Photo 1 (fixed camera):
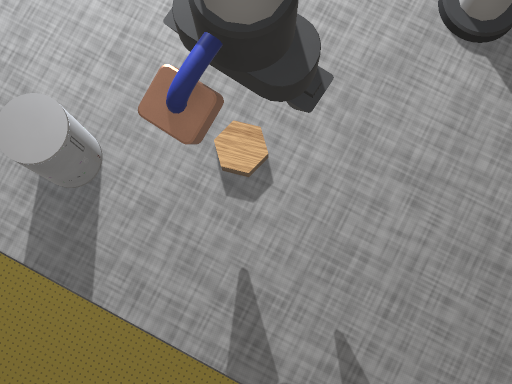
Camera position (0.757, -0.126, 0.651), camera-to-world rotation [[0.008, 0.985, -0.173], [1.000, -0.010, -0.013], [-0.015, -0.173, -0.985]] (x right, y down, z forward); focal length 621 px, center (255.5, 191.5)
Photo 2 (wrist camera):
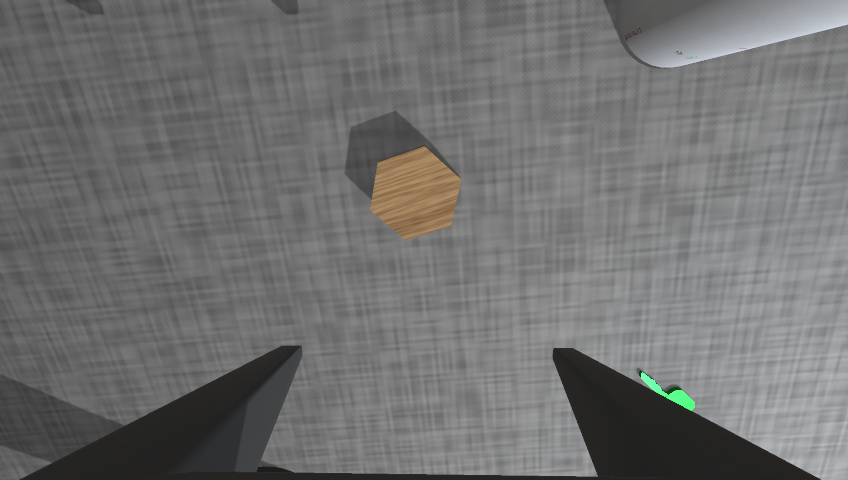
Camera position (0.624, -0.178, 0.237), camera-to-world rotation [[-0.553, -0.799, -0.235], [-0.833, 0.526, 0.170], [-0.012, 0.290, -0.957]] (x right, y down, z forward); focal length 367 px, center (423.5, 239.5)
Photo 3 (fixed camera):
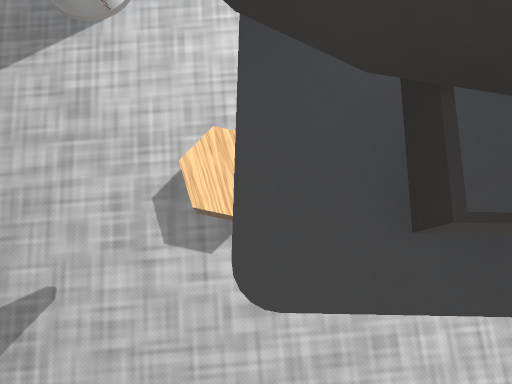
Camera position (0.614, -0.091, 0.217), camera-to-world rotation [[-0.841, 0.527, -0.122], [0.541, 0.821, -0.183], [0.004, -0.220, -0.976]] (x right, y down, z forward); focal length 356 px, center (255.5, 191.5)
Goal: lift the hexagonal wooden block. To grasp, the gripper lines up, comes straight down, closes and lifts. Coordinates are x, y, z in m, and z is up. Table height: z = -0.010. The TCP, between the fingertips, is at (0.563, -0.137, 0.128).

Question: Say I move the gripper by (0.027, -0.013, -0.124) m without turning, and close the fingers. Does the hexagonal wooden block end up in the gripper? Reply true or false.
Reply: true

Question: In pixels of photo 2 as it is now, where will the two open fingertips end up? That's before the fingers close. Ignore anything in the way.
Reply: (354, 198) and (488, 199)
